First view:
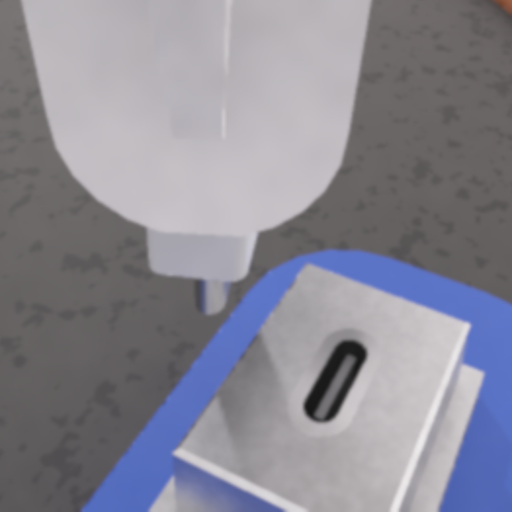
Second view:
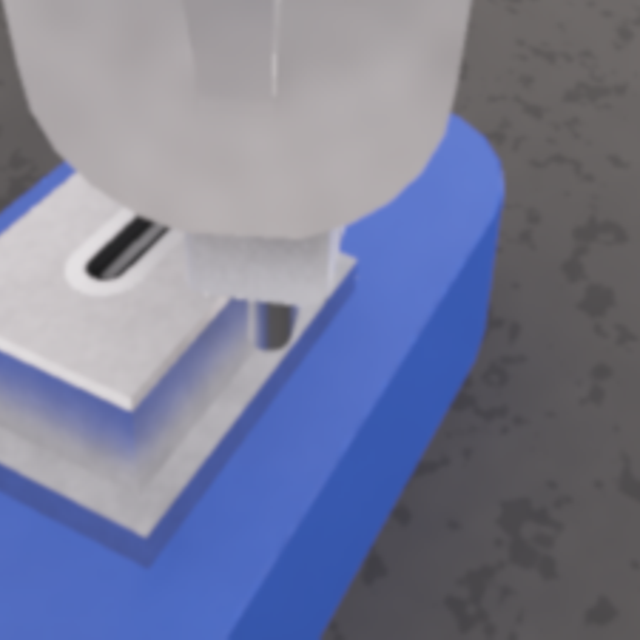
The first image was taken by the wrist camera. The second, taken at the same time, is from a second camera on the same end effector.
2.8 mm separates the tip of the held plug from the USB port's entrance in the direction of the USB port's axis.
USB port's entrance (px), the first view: (336, 379)
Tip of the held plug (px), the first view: (217, 280)
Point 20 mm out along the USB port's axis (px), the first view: (354, 185)
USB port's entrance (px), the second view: (135, 239)
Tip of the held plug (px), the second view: (281, 301)
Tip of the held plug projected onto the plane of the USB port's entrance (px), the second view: (280, 334)
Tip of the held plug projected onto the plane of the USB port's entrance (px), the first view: (218, 302)
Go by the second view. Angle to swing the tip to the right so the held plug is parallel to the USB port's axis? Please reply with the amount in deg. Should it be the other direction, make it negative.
0
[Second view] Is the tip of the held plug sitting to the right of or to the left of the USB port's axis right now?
Right
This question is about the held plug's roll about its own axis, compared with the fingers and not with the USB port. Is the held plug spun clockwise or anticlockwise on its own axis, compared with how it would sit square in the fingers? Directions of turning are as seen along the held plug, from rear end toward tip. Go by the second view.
Clockwise
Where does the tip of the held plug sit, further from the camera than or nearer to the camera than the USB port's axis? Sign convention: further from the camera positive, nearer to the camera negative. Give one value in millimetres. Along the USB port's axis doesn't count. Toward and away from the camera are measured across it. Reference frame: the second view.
-9.6
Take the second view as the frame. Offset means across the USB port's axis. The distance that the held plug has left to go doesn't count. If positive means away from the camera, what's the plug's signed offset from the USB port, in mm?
-9.6 mm
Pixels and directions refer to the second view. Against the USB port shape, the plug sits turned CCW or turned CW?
CCW
